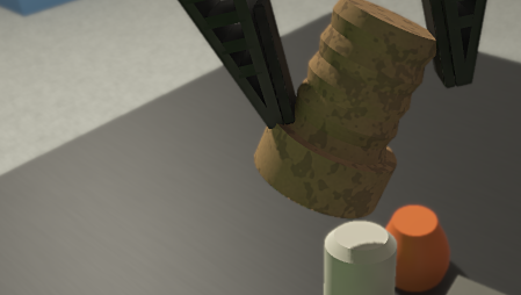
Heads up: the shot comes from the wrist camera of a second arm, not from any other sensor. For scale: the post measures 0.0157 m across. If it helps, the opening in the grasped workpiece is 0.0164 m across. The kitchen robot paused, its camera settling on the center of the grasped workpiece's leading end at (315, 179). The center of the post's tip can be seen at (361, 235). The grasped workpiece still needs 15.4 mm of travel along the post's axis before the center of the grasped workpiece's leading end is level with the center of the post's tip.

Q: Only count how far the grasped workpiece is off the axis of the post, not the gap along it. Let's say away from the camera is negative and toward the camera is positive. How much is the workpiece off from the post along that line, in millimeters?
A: +5 mm

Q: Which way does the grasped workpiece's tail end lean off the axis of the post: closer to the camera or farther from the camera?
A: farther

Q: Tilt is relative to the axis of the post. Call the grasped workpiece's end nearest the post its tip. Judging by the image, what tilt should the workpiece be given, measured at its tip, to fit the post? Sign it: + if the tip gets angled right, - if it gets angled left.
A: 22°

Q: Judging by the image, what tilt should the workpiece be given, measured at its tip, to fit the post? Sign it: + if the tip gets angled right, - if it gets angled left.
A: 22°

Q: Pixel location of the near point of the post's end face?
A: (361, 250)

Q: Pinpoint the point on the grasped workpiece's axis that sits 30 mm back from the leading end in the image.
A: (377, 45)

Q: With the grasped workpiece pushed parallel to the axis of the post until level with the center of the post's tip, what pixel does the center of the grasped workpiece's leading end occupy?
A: (314, 246)
